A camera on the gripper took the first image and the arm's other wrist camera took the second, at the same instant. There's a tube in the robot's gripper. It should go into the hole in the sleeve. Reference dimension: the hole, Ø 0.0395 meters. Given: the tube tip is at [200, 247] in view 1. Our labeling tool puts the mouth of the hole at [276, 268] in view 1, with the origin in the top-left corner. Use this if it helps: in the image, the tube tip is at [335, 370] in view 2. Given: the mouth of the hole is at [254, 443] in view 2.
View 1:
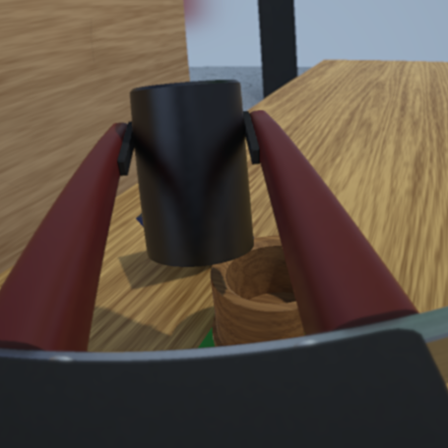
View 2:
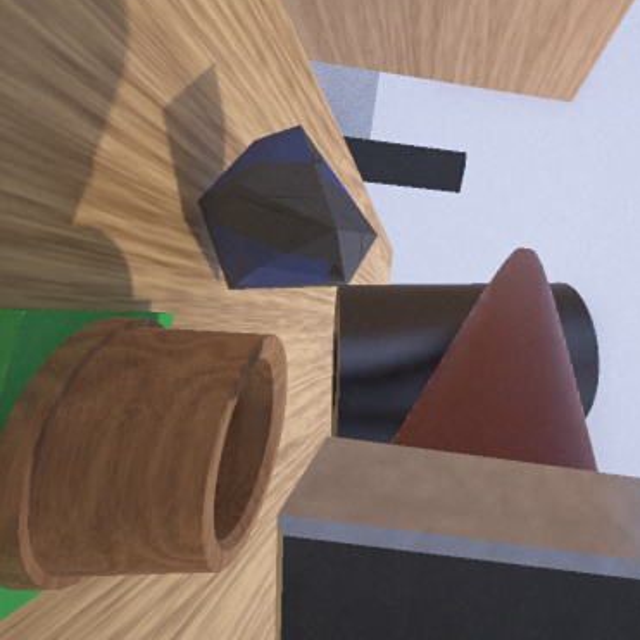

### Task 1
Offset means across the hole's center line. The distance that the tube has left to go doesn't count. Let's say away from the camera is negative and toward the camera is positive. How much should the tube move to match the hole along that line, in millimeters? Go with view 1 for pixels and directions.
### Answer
-11.4 mm
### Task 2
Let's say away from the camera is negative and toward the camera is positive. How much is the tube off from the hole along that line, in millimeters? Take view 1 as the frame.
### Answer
+11.4 mm
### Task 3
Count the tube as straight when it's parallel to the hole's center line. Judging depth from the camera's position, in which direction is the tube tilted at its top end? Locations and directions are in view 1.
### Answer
Away from the camera's position
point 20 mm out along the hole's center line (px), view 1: [275, 223]
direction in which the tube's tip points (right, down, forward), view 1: [0.08, 1.00, 0.03]
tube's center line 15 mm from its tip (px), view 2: [407, 365]
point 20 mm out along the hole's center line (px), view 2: [343, 444]
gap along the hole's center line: 19.0 mm
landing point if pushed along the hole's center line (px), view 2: [236, 366]
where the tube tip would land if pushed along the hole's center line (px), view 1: [206, 291]
